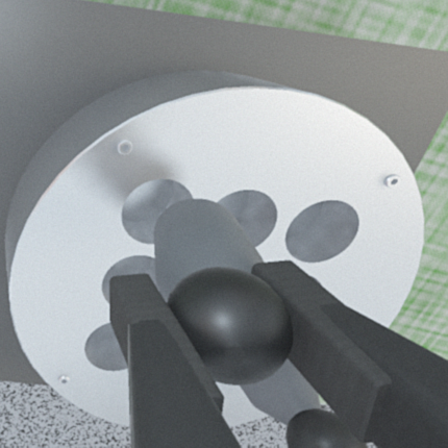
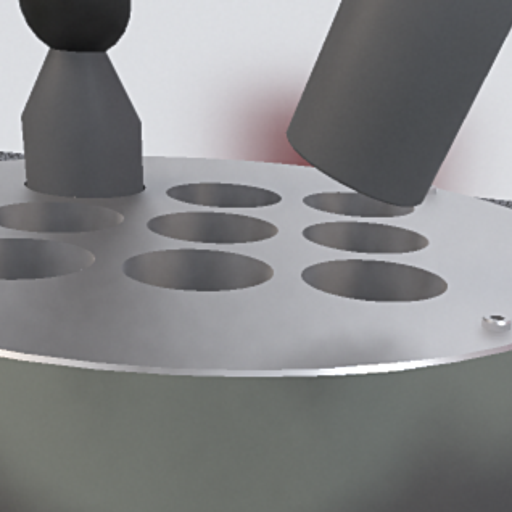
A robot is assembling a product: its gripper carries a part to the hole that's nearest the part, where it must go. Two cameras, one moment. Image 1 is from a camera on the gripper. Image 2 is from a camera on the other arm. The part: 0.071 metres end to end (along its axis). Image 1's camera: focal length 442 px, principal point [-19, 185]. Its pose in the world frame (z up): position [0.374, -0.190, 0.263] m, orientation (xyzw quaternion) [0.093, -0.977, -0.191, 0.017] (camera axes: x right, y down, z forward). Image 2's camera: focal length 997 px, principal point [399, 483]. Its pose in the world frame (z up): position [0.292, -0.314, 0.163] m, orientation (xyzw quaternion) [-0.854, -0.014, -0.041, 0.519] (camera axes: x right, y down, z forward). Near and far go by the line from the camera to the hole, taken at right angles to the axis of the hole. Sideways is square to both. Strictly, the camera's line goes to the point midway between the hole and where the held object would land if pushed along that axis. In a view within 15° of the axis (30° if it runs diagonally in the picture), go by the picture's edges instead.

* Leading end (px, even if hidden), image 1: [195, 236]
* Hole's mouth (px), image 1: [157, 212]
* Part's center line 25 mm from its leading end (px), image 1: [204, 263]
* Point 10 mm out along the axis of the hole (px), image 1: [168, 224]
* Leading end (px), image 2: [354, 168]
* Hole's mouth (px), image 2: [374, 279]
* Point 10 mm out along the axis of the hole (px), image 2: [378, 225]
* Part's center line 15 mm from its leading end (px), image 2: [392, 87]
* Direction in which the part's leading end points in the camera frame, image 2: [-0.44, 0.76, 0.48]
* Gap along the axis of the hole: 2.0 cm
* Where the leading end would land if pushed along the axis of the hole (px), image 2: [347, 280]
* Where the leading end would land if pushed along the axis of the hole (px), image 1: [172, 210]
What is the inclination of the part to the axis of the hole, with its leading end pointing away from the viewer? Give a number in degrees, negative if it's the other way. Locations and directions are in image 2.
5
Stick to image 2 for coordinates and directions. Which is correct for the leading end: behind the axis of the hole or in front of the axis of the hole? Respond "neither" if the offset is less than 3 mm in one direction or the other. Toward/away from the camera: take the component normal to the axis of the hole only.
neither
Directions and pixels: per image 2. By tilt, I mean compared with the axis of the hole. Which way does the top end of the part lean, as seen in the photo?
Right
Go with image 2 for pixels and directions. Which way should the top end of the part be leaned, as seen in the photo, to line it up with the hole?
Left
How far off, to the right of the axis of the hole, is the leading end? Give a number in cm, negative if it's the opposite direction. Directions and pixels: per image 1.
0.4
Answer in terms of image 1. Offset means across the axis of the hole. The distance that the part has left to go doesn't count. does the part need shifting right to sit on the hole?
no
